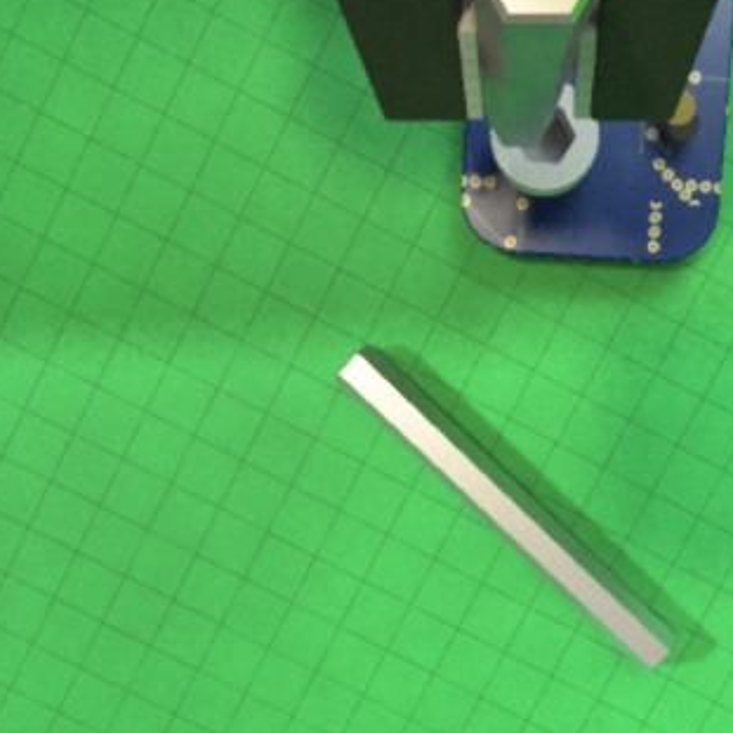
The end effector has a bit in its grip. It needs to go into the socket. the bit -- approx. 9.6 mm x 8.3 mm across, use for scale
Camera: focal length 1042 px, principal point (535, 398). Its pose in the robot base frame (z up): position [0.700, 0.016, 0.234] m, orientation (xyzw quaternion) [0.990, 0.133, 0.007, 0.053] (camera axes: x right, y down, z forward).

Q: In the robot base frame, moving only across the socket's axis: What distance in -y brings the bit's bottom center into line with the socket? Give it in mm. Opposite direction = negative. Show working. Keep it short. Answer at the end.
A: Move right ≈ 3.8 mm, along [0.96, 0.26, 0.00]
Move down in the image ≈ -0.3 mm, along [0.26, -0.96, 0.00]
y: 3.8 × 0.26 + -0.3 × -0.96 = 1.3 mm
Answer: -1.3
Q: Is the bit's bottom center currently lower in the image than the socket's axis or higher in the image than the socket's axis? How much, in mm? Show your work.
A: Bottom at (519, 118), socket at (544, 134)
Gap along the axis ≈ 18.3 mm
Pushed straight in, it lands at (521, 136)
Its miss has a component of 2.0 px down in the image
Scale that way ≈ 6.32 px/mm
Offset = 2.0 / 6.32 = 0.3 mm
Answer: 0.3 mm lower
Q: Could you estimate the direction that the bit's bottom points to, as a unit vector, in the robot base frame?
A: [-0.04, 0.02, -1.00]
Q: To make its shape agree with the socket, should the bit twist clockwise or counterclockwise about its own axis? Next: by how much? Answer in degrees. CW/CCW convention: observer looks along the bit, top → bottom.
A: 4 deg clockwise
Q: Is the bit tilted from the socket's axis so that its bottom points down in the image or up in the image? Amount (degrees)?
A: 2 deg up
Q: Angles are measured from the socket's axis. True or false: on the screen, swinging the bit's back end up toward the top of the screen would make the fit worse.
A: False
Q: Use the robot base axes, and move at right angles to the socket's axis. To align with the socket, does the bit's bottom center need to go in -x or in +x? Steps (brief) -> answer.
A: Move right ≈ 3.8 mm, along [0.96, 0.26, 0.00]
Move down in the image ≈ -0.3 mm, along [0.26, -0.96, 0.00]
x: 3.8 × 0.96 + -0.3 × 0.26 = 3.6 mm
Answer: +x
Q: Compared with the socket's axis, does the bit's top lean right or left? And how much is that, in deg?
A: 2 deg right
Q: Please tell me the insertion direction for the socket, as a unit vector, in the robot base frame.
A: [0.00, 0.00, -1.00]
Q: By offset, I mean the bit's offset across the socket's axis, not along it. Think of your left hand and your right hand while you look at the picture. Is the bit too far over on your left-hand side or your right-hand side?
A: It's too far over on the left-hand side.
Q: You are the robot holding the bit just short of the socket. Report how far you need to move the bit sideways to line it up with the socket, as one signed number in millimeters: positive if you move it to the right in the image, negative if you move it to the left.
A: +3.8 mm
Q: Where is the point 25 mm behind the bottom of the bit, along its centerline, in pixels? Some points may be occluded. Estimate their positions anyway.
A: (523, 91)
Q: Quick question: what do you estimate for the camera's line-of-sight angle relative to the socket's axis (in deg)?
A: 8
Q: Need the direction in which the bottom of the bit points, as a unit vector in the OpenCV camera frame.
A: [-0.03, -0.13, 0.99]
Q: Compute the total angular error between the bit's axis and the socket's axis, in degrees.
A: 2
